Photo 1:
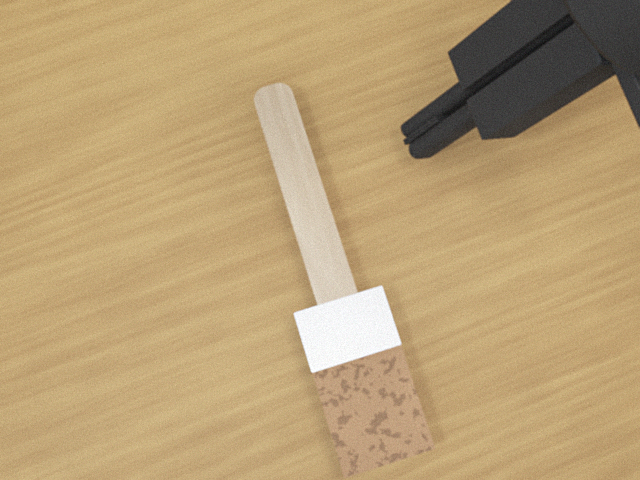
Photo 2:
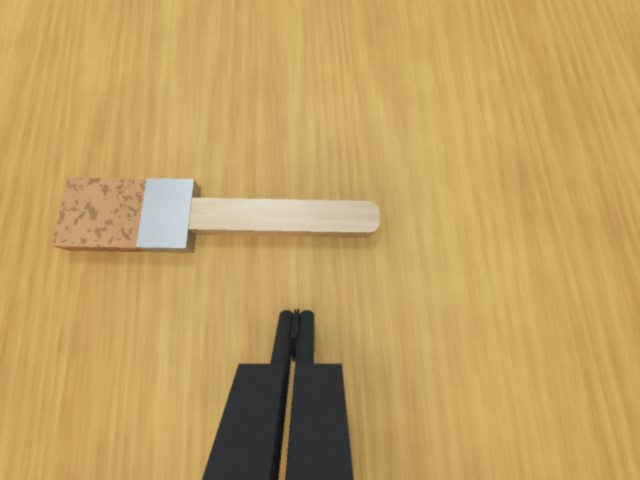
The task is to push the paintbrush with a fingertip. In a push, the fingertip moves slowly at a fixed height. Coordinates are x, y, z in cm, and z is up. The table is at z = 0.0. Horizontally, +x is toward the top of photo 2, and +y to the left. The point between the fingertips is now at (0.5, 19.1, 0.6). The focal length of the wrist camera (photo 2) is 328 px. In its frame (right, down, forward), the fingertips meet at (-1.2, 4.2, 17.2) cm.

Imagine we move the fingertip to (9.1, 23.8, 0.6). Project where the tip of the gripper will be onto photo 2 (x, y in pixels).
(218, 169)

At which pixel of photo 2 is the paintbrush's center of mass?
(196, 216)

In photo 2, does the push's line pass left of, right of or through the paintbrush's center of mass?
Right of it

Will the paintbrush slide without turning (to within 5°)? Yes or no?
No
